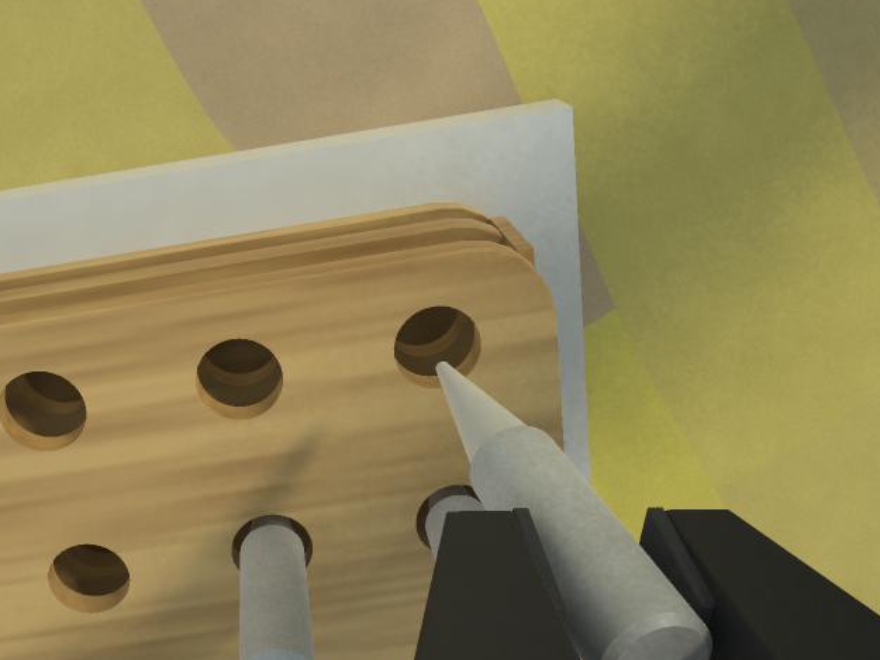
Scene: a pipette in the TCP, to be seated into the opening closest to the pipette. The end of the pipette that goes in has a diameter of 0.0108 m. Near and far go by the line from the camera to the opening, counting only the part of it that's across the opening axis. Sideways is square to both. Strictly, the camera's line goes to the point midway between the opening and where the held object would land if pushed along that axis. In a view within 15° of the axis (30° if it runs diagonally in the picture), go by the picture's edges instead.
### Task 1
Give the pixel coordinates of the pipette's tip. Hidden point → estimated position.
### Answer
(442, 367)
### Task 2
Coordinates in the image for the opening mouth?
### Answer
(437, 348)
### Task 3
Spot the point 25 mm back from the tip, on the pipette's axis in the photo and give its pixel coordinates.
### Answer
(495, 440)
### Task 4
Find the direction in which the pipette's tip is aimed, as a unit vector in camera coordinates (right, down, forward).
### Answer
[-0.19, -0.46, 0.87]
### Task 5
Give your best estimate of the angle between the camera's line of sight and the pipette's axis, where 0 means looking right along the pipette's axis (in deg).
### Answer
31 degrees
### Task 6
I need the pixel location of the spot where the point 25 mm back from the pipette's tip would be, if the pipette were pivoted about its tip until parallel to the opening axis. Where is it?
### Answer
(471, 431)
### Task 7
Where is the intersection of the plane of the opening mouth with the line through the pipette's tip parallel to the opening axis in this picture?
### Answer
(420, 321)
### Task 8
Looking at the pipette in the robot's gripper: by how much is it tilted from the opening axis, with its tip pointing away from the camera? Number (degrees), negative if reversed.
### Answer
-7
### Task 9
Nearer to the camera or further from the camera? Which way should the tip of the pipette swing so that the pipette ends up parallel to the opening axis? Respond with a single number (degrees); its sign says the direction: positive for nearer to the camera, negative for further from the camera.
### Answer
-7
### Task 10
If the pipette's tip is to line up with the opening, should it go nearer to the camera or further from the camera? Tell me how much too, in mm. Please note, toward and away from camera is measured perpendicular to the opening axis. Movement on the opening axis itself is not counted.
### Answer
Further, 6.1 mm
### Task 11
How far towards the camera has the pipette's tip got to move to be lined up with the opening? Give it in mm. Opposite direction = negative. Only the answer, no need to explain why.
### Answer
-6.1
